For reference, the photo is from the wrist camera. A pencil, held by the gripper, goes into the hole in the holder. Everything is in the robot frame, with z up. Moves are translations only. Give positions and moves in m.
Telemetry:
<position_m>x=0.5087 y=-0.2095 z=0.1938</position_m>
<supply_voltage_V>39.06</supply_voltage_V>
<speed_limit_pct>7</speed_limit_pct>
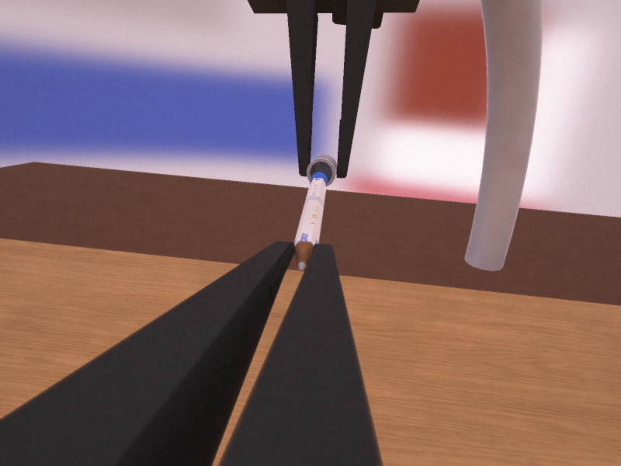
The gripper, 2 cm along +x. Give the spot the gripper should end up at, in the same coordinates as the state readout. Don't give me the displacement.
x=0.5287 y=-0.2095 z=0.1938
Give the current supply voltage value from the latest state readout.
39.06 V
